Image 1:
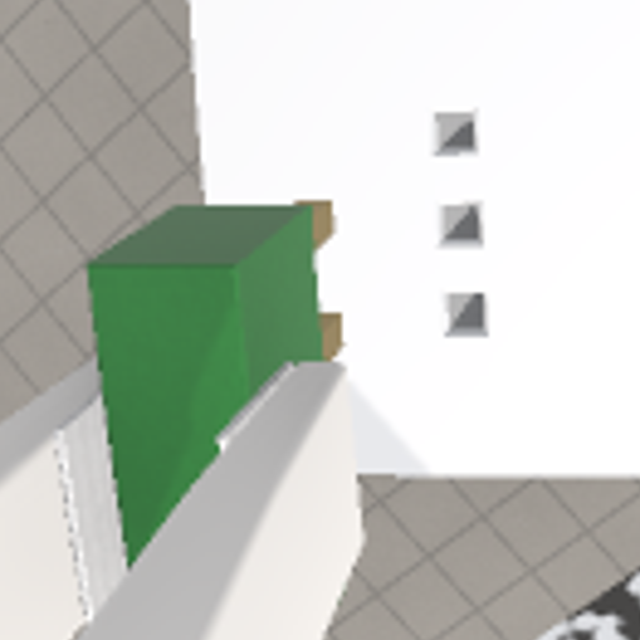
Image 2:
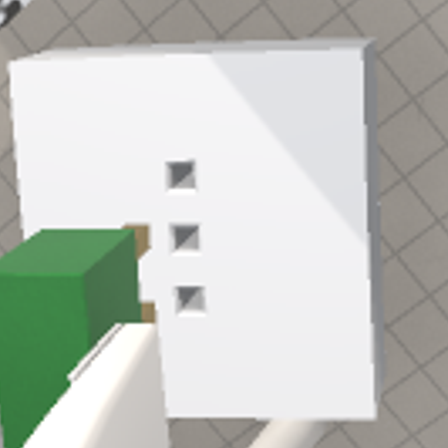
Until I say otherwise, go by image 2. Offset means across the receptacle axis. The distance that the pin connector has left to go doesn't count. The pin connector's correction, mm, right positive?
-4.9 mm

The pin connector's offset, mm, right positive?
4.9 mm
